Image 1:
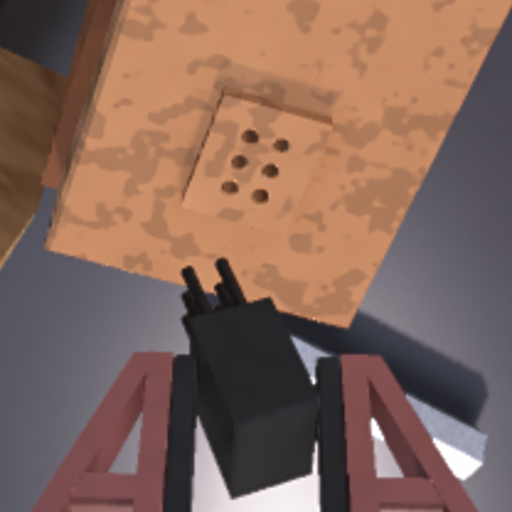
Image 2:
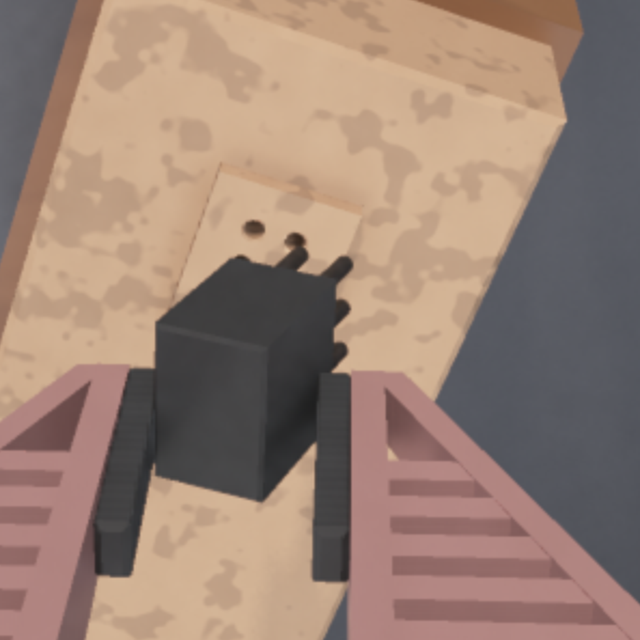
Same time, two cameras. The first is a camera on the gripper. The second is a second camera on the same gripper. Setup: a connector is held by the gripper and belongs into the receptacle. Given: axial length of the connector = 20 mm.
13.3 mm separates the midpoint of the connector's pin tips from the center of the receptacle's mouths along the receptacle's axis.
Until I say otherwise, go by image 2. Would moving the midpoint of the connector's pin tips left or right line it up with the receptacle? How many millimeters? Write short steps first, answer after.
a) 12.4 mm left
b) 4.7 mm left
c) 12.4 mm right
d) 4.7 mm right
Tip at (320, 302), receptacle at (261, 272)
Gap along the axis ≈ 13.3 mm
Pushed straight in, it lands at (323, 214)
Its miss has a component of 58.6 px right
Scale that way ≈ 12.34 px/mm
Offset = 58.6 / 12.34 = 4.7 mm
=> b
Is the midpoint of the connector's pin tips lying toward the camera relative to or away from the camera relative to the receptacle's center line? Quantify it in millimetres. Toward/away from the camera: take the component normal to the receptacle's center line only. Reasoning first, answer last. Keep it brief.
Image 2: tip at (320, 302), receptacle at (261, 272)
Image 1: tip at (203, 290), receptacle at (255, 167)
Let g be the gap along the axis, d the offset away from image 2's camera, and s the offset to the right in image 2
s ≈ 4.7 mm
In image 2 it looks 1.9 mm out along the axis: 0.52 g + 0.85 d - 0.03 s = 1.9
In image 1 it looks 12.3 mm out along the axis: 0.59 g - 0.81 d - 0.04 s = 12.3
Solving: g = 13.3 mm, d = -5.7 mm
=> Toward, 5.7 mm
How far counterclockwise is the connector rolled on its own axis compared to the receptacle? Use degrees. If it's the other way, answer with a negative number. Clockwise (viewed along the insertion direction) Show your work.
Across its tip, its midline runs from (292, 296) to (348, 308)
Matched to the receptacle, that would run from (294, 288) to (346, 316)
So it's rolled about 18° counterclockwise
=> +18
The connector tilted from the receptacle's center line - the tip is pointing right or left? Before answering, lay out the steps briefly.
Tip at (320, 302)
10 mm back along its center line: (266, 356)
If it were straight, that would be at (317, 379)
The difference has a component of 52.8 px left
At about 14.38 px/mm, that's 52.8 / 14.38 = 3.7 mm
Its rear end leans asin(3.7 / 10) = 22° that way, so its tip points right
=> Right
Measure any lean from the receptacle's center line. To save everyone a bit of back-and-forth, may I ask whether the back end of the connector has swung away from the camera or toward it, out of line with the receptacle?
Toward
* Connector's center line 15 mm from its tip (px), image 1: (257, 410)
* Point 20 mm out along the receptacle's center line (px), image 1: (254, 294)
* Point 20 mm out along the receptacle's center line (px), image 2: (248, 415)
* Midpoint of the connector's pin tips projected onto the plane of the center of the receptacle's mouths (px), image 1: (208, 208)
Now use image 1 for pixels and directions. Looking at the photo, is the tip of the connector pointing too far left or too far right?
It's pointing too far left.
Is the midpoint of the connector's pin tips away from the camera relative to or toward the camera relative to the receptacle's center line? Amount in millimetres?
Away, 5.7 mm
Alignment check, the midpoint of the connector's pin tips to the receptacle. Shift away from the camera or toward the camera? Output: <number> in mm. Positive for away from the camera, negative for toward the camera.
-5.7
